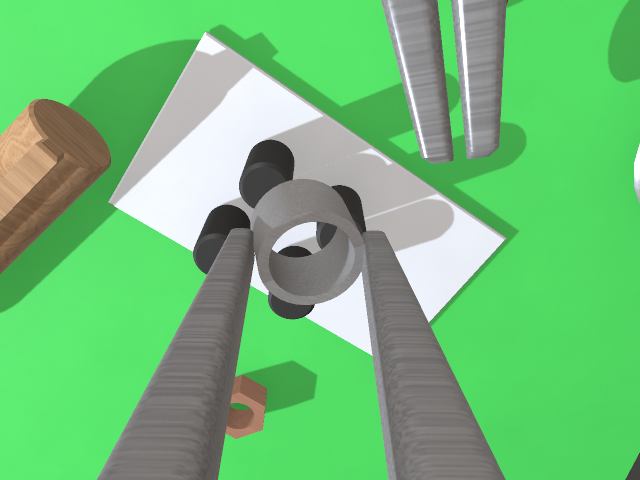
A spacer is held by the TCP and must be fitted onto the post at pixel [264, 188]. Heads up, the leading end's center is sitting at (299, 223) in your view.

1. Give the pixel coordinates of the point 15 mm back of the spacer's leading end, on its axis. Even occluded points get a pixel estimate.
(308, 248)
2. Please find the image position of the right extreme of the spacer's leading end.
(346, 226)
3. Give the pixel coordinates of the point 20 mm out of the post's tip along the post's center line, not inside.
(259, 210)
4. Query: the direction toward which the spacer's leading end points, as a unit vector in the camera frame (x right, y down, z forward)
[-0.18, -0.50, 0.85]
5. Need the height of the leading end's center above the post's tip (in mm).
29
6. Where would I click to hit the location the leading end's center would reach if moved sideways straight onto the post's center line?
(257, 220)
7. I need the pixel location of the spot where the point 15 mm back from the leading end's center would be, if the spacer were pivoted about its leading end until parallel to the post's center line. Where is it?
(298, 244)
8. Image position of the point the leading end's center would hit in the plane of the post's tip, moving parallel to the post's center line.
(302, 191)
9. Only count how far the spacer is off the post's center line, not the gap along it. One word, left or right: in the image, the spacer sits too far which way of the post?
right
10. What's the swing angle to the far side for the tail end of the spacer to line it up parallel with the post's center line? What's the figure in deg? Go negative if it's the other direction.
-3
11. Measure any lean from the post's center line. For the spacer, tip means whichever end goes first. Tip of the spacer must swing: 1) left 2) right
2
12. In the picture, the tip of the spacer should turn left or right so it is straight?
right
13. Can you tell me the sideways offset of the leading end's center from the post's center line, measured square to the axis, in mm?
13
